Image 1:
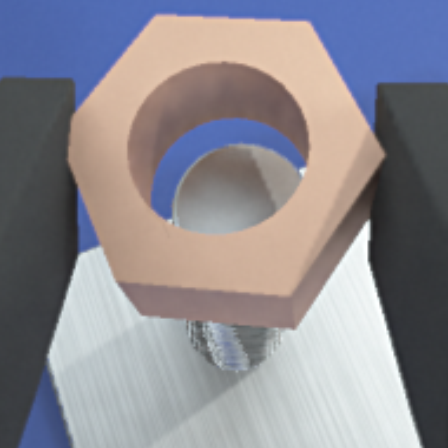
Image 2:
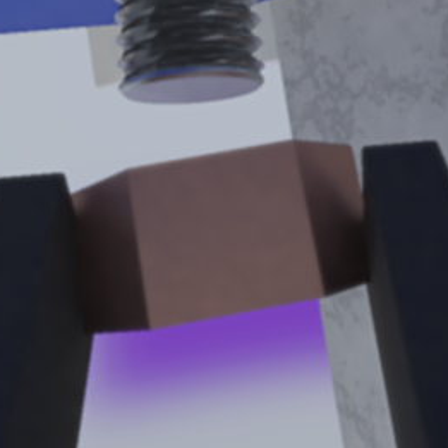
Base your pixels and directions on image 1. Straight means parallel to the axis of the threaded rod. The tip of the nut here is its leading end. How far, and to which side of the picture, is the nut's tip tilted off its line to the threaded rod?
6° to the right
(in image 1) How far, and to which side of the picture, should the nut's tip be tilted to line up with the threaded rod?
6° to the left
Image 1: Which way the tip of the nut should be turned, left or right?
It should be turned to the left.
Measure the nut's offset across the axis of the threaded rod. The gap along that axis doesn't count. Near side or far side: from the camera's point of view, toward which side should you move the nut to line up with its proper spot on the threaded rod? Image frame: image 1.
Far side
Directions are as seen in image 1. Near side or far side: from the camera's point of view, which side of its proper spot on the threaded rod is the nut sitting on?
Near side
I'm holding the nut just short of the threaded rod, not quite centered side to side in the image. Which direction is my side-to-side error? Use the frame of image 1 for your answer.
Leftward.
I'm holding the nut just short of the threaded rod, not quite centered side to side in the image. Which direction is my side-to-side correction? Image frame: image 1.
Rightward.
